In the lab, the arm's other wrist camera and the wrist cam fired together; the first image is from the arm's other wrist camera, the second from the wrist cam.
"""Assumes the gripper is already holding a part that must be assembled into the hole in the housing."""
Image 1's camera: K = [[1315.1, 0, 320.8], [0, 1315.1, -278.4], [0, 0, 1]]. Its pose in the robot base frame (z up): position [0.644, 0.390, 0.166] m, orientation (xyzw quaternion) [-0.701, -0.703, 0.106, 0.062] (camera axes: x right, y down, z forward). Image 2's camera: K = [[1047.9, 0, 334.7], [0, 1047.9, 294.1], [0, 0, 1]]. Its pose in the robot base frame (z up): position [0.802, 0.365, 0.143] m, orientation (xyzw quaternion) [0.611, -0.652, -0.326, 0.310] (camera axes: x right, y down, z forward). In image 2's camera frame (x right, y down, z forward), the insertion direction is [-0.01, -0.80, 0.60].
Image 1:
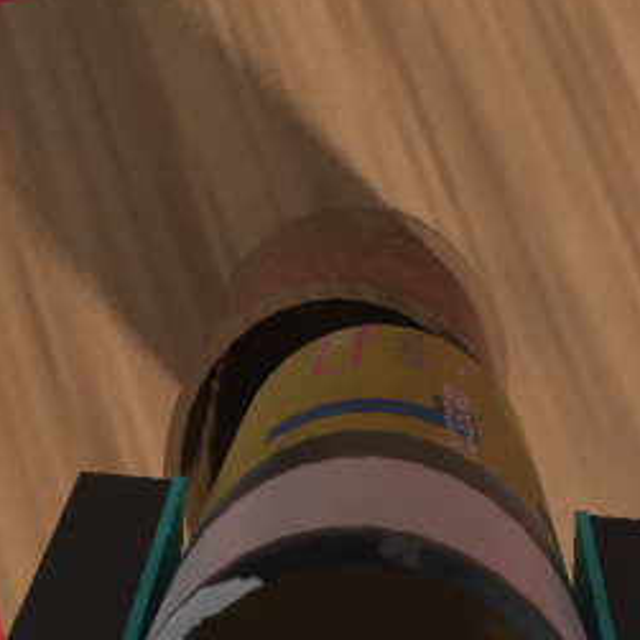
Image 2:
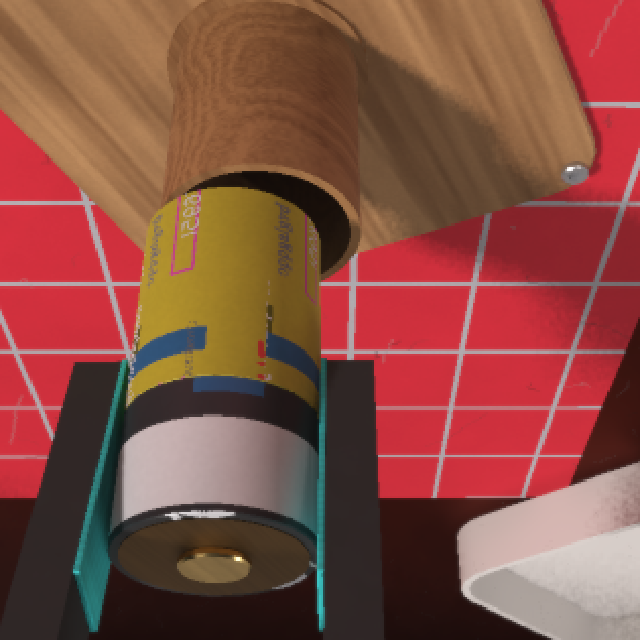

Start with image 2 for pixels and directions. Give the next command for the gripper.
Shift the part 3.8 mm to the right. Then slide it straight in.
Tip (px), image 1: (382,489)
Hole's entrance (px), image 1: (339,471)
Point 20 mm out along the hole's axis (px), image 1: (325,560)
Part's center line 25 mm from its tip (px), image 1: (374,616)
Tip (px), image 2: (234,243)
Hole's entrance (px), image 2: (260,233)
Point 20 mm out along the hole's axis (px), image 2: (254,342)
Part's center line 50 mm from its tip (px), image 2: (214,559)
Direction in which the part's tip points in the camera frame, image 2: [-0.01, -0.80, 0.60]
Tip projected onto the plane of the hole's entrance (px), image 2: (234,231)
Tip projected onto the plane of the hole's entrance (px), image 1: (383,481)
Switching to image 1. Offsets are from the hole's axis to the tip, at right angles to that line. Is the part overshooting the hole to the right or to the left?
right
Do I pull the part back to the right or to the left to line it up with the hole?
left
